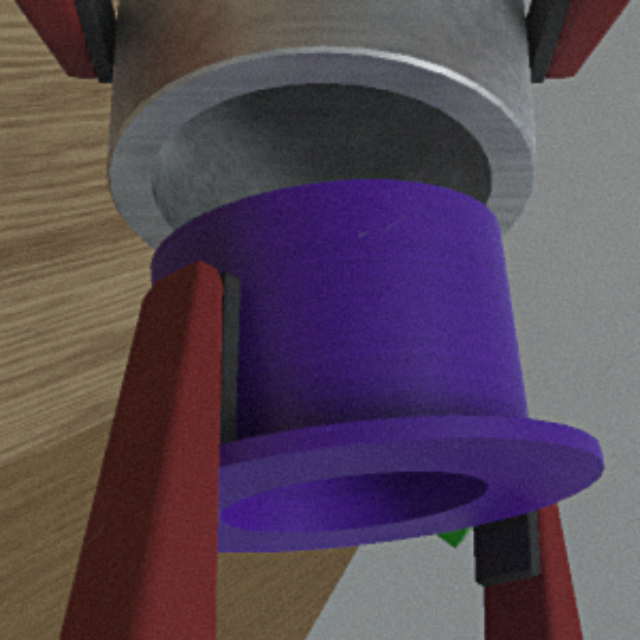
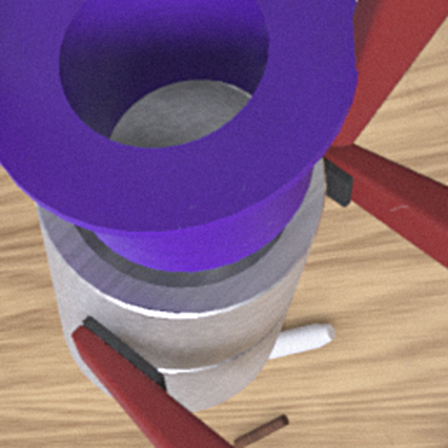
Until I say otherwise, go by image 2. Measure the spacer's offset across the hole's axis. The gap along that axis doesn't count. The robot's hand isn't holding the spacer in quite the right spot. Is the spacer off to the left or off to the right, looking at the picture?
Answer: It's off to the right.
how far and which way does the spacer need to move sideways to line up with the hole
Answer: 1.5 mm left
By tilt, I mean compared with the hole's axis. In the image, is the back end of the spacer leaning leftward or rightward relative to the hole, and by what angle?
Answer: Leftward, 11°
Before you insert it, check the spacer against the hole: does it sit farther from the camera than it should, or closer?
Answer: Closer
